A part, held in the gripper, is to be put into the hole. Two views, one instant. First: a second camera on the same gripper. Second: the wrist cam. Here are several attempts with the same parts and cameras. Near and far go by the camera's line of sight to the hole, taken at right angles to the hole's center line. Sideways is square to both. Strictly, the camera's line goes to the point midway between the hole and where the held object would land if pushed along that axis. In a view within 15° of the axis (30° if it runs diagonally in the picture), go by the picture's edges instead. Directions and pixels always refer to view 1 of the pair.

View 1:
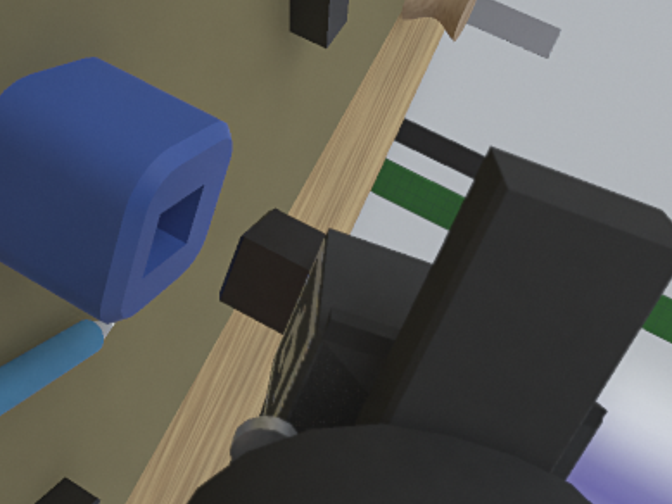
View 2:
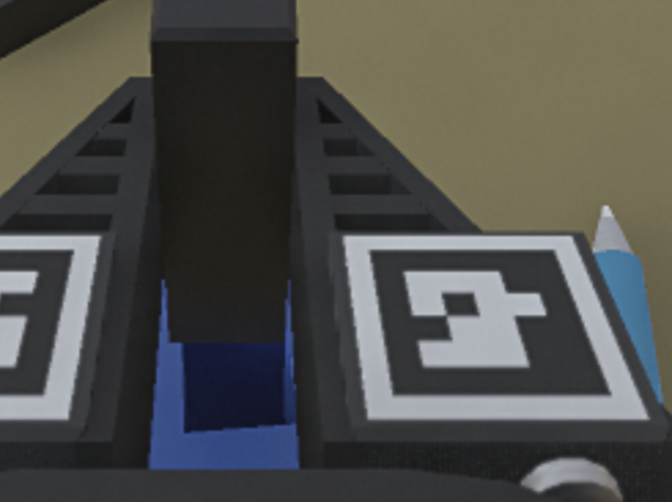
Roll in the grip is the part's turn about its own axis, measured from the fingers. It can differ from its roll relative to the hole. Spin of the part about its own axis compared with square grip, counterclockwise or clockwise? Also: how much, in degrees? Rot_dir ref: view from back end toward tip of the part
0 degrees
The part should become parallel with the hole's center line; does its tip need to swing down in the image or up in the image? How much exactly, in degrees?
Up, 1 degree
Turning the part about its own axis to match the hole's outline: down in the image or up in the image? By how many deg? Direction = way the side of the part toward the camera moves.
Down, 4 degrees
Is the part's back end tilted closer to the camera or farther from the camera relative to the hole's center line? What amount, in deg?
Farther, 3 degrees
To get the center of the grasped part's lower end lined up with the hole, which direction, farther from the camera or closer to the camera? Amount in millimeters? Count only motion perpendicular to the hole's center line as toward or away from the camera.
Closer, 1.8 mm
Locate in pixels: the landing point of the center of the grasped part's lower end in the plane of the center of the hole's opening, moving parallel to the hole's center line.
(185, 219)

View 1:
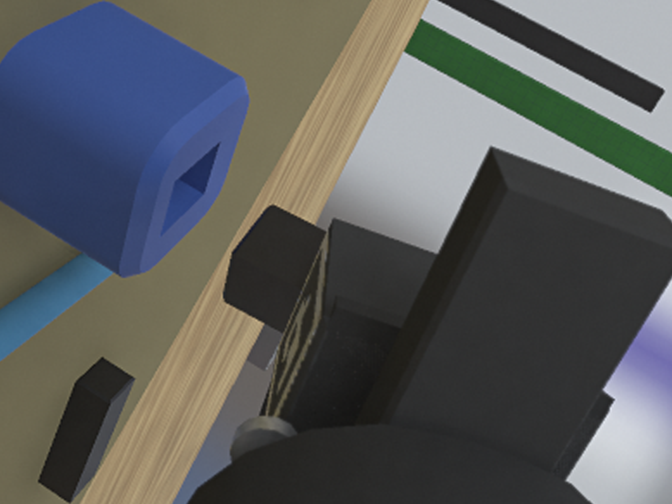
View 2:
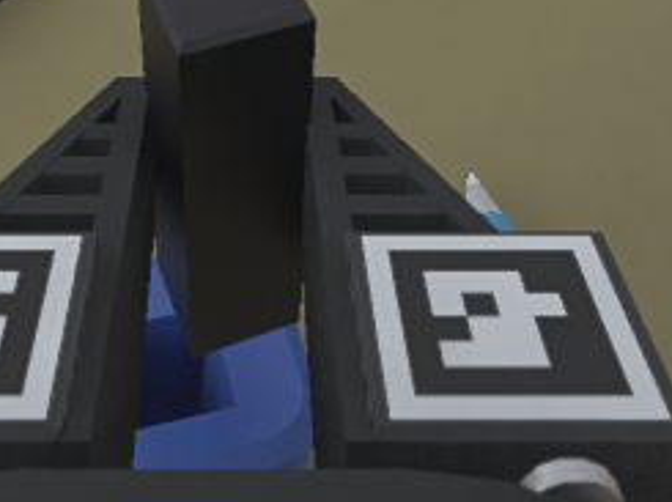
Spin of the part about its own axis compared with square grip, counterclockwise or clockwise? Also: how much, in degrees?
Counterclockwise, 20 degrees
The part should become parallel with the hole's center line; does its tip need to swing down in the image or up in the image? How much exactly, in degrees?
Up, 3 degrees
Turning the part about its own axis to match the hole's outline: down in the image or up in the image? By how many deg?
Up, 5 degrees
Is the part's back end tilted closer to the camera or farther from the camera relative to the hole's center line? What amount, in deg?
Closer, 2 degrees
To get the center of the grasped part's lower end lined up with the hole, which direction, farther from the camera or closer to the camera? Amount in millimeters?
Closer, 4.1 mm
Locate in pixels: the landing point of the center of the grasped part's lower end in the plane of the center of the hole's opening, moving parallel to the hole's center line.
(183, 213)

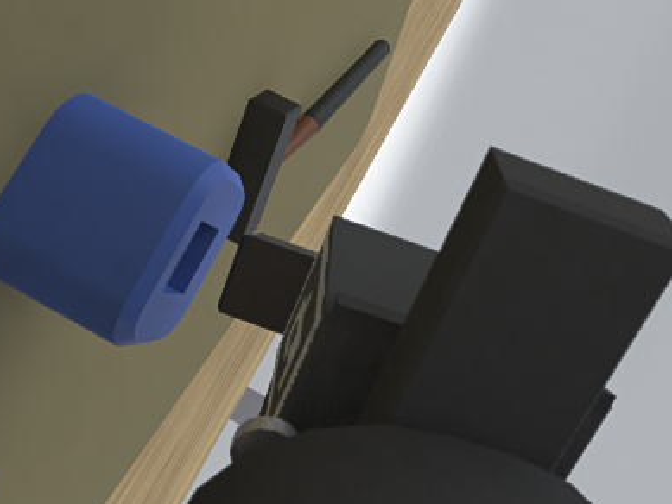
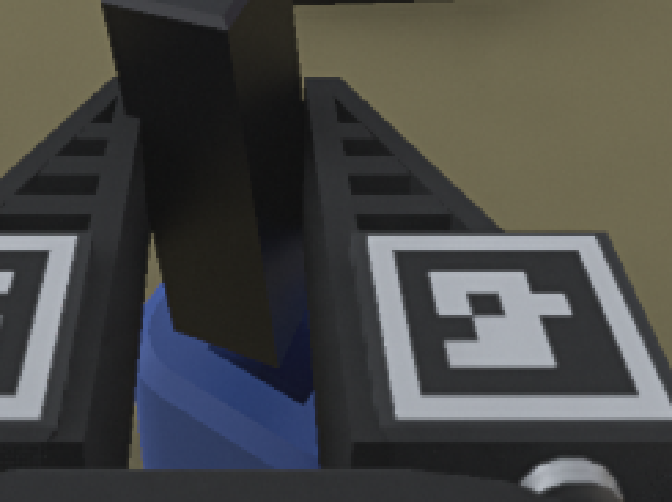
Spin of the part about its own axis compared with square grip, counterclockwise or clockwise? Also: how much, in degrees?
Clockwise, 25 degrees
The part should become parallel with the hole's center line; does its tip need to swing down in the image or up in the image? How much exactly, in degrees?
Up, 8 degrees
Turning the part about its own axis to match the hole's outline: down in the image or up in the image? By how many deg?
Up, 7 degrees
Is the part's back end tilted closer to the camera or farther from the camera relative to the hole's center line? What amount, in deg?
0 degrees
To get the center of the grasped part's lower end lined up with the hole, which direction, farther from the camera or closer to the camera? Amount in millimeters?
Farther, 3.5 mm
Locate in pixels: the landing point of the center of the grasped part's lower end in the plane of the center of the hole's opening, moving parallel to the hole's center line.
(192, 245)

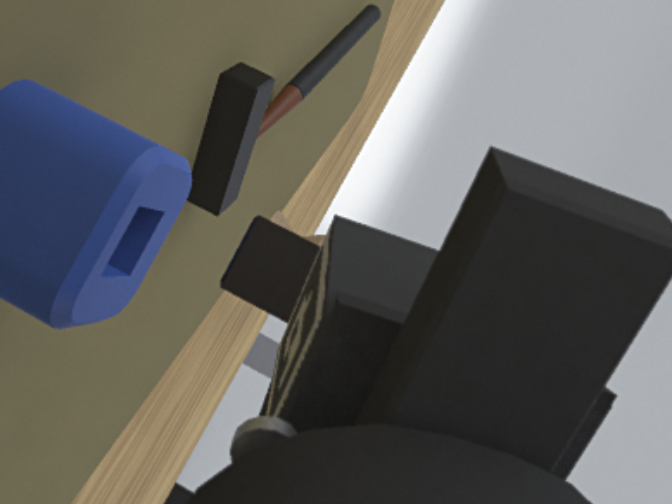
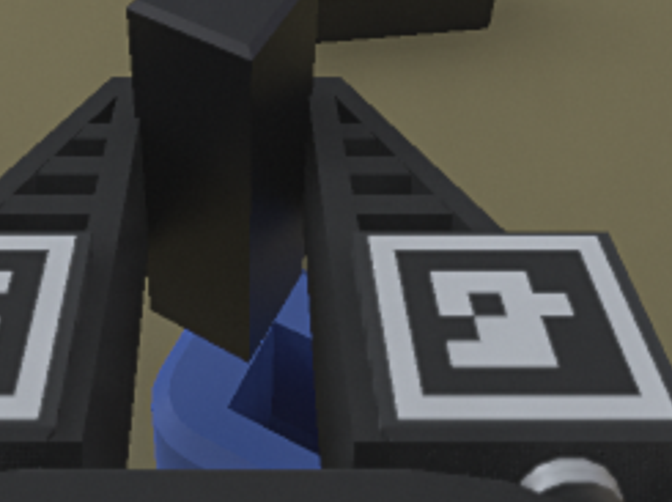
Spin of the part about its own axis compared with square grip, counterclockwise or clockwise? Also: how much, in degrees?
Clockwise, 30 degrees
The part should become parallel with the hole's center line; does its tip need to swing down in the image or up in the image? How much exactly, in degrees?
0 degrees
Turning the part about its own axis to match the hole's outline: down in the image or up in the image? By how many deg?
Down, 2 degrees
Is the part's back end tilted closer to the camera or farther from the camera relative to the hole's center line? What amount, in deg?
0 degrees
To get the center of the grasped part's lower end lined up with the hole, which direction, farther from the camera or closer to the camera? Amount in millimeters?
Farther, 4.1 mm
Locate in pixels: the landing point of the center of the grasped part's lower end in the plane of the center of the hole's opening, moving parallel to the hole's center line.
(148, 200)

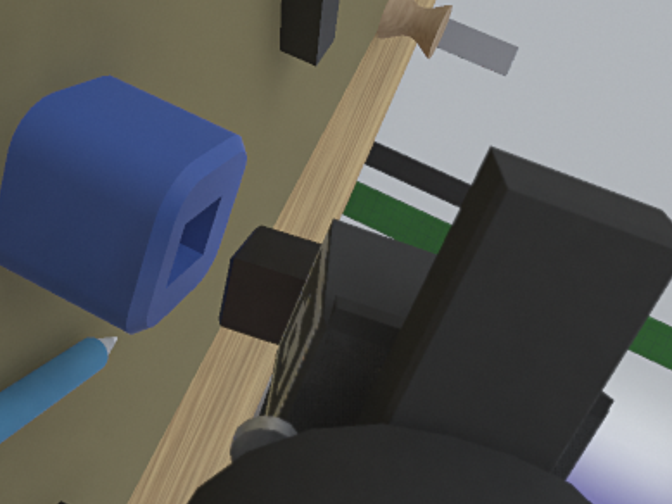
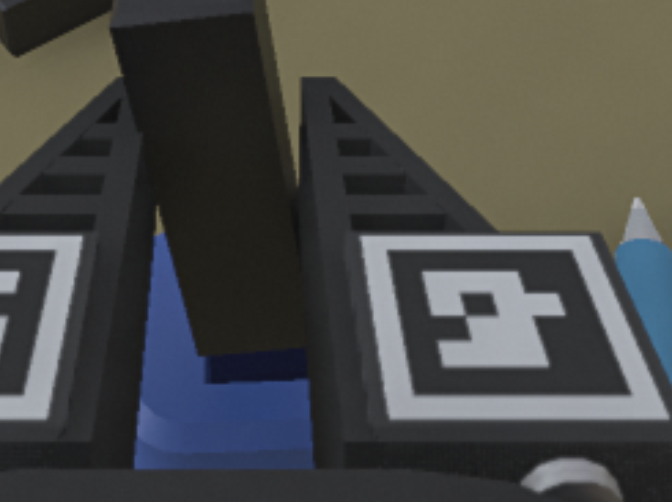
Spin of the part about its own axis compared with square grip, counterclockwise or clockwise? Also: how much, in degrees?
0 degrees
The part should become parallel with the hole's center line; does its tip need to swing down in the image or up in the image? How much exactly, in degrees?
Up, 8 degrees
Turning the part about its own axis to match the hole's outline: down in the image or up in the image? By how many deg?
Down, 2 degrees
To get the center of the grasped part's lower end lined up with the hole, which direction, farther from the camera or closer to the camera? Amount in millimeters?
Farther, 2.3 mm
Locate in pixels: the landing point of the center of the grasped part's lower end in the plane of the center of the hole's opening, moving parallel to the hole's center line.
(186, 247)
